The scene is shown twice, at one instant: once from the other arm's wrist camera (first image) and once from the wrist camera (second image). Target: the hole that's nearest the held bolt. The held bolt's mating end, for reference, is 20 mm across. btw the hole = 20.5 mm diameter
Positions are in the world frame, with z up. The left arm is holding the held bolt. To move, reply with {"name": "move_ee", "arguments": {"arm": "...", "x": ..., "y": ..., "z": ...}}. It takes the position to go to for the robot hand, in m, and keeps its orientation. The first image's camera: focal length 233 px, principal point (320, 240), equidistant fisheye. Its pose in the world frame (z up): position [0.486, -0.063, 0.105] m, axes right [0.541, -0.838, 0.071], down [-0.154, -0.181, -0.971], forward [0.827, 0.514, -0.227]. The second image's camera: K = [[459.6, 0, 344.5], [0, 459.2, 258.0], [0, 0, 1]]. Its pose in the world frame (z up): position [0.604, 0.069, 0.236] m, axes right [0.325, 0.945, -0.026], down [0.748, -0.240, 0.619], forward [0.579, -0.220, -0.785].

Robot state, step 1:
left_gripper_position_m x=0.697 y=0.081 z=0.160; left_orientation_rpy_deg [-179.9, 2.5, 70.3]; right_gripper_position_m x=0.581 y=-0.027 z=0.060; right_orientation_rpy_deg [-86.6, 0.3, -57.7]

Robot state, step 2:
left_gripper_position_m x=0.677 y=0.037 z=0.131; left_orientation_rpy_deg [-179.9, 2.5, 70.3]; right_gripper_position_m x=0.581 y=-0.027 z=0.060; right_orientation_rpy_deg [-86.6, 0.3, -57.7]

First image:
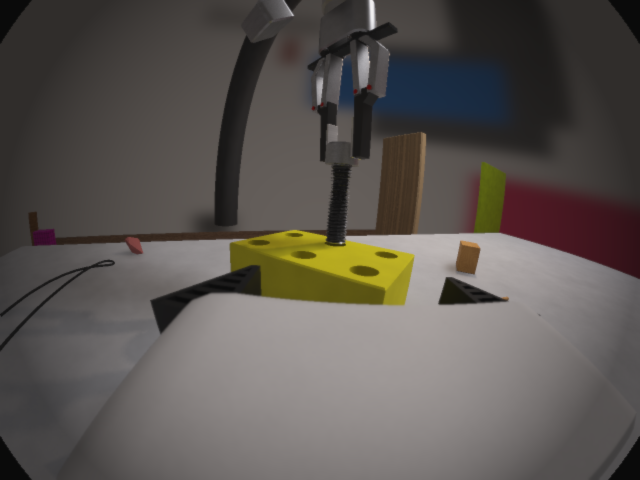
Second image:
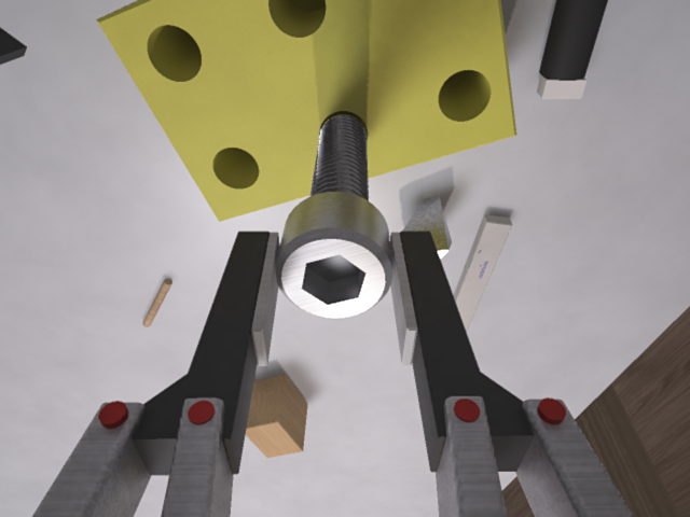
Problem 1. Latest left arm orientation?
[-179.9, 2.5, 70.3]

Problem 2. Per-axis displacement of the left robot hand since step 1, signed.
x=-0.020 y=-0.044 z=-0.029
